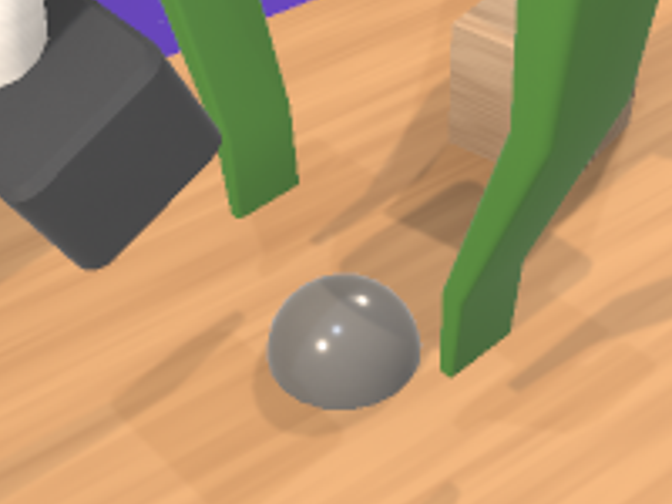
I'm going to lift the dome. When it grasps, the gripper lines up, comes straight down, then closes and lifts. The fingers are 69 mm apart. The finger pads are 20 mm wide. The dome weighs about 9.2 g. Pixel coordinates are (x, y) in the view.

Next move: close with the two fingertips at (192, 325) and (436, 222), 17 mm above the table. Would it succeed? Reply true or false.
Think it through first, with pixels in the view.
Way in: clear.
The fingers overlap it by 2 mm from their tips.
They meet a corner or a slope.
That's too steep for friction to hold.
Answer: false
